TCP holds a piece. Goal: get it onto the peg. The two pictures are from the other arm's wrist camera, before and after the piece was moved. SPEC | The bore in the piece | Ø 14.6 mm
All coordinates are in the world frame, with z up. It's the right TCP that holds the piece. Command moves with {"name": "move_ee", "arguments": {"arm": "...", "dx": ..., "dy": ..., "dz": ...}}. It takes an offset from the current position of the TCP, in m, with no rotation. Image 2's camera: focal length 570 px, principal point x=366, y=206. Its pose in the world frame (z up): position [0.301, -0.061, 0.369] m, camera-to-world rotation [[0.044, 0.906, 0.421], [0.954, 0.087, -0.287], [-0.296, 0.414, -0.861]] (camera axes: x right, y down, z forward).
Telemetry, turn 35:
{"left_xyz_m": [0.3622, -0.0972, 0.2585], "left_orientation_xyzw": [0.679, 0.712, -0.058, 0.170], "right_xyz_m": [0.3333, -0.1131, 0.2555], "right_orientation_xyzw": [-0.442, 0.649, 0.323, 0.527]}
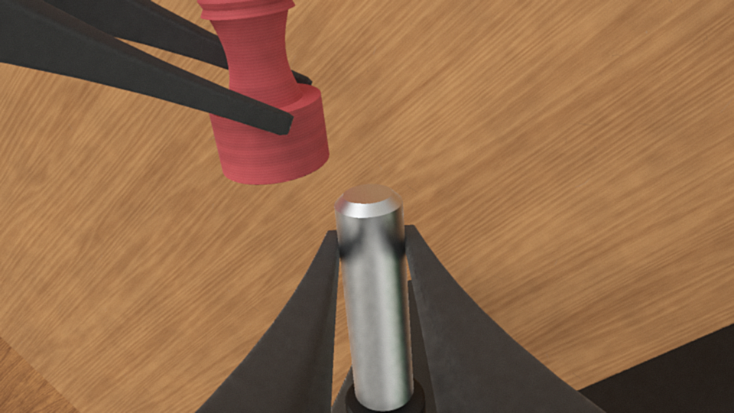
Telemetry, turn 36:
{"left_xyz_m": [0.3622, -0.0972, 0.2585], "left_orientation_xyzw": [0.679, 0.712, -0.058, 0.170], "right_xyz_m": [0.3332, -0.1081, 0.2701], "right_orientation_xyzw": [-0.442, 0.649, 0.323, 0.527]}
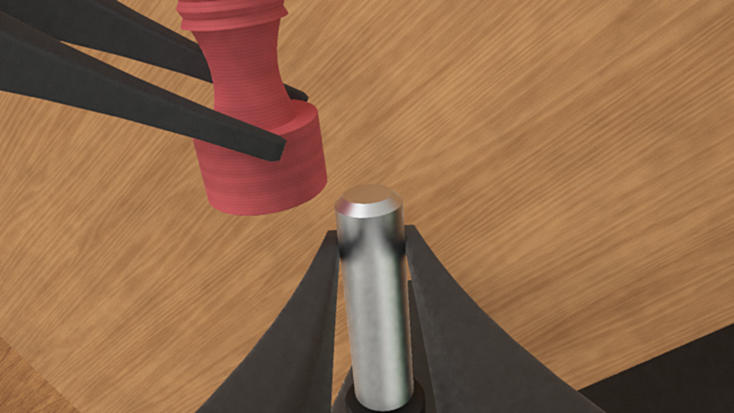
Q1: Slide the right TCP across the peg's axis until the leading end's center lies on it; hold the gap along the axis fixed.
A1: {"name": "move_ee", "arguments": {"arm": "right", "dx": -0.0007, "dy": 0.0203, "dz": -0.0041}}
